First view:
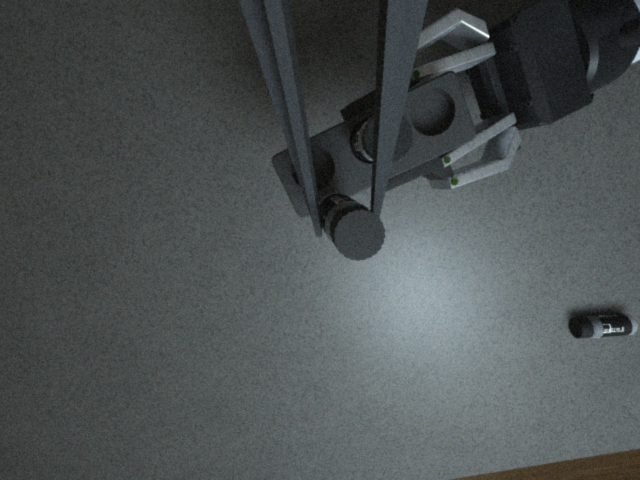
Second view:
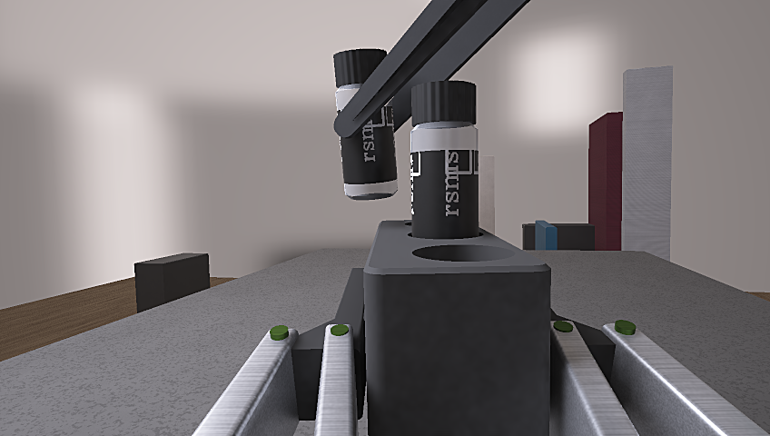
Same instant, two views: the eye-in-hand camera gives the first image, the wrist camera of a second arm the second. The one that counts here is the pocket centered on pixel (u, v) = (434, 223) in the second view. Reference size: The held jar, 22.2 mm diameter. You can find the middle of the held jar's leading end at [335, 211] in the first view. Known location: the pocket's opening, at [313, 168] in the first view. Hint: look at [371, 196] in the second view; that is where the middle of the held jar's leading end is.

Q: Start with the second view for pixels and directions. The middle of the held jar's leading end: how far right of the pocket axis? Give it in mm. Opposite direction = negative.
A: -26.2
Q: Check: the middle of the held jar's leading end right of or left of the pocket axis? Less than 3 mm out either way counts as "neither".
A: left
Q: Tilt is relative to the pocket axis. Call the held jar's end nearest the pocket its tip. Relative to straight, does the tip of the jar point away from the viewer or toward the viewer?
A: away
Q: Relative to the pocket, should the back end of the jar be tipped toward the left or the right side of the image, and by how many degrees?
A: Toward the right side, 3 degrees
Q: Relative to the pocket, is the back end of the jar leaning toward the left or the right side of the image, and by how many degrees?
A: Toward the left side, 3 degrees
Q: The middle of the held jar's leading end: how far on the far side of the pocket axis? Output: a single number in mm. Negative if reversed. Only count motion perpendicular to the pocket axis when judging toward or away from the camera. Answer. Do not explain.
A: -2.2
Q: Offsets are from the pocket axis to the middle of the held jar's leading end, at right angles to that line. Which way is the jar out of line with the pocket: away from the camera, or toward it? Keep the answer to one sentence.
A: It is out of line toward the camera.
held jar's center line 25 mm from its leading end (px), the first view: [344, 220]
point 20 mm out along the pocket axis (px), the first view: [312, 170]
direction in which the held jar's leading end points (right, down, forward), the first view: [-0.15, -0.24, 0.96]
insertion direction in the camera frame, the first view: [-0.02, -0.24, 0.97]
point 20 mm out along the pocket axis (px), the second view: [433, 176]
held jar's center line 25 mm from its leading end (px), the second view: [366, 135]
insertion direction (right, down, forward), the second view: [0.02, 1.00, 0.08]
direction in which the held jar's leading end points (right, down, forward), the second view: [0.08, 0.98, 0.20]
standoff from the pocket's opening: 12.1 mm
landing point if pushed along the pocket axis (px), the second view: [372, 225]
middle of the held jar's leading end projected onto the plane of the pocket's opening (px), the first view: [334, 208]
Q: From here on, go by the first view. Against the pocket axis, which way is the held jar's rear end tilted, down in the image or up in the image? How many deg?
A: 0°
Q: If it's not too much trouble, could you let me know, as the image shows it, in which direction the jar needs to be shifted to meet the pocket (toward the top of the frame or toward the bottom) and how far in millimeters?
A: Toward the top of the frame, 23.1 mm
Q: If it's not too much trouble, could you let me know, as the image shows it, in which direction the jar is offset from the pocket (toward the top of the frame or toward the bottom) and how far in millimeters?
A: Toward the bottom of the frame, 23.1 mm
